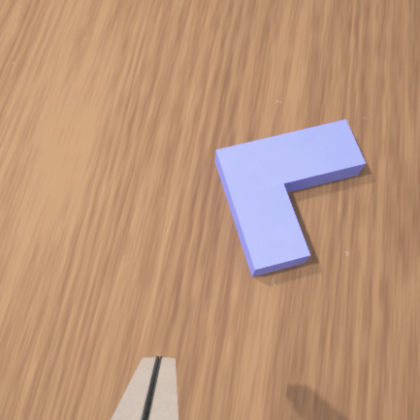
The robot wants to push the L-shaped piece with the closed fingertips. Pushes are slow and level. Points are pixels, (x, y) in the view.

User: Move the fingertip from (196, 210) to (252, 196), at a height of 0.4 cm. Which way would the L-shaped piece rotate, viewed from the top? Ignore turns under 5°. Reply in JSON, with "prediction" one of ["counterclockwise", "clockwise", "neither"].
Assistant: {"prediction": "neither"}
